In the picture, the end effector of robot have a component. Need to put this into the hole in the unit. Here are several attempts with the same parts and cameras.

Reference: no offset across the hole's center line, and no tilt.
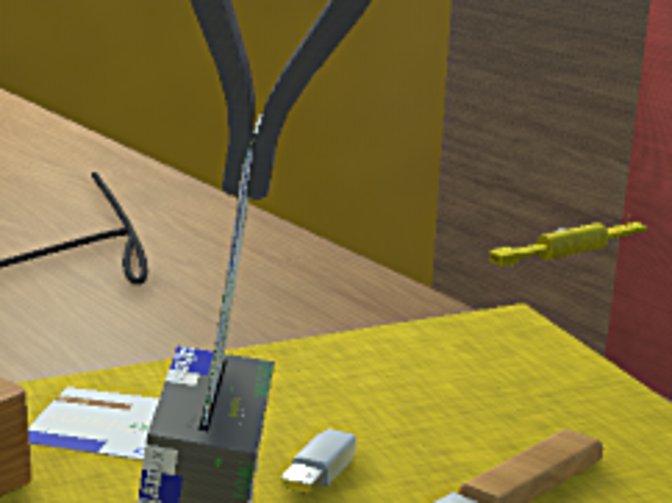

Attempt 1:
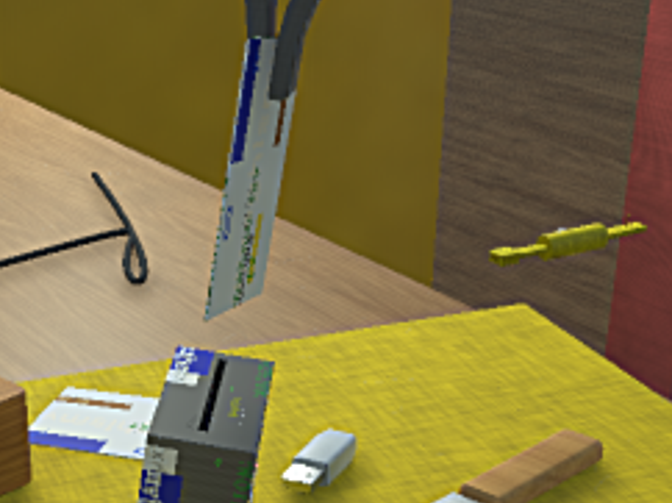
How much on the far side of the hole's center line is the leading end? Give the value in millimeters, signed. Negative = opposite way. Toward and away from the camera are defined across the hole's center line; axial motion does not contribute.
14

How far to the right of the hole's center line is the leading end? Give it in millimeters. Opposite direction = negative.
2

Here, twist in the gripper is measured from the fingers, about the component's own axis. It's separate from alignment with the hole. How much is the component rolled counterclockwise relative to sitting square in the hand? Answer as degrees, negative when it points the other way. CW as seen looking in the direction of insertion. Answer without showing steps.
-7.6

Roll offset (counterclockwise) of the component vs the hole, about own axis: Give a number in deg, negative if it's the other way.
-15.4
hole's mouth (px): (213, 393)
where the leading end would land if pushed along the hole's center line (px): (223, 376)
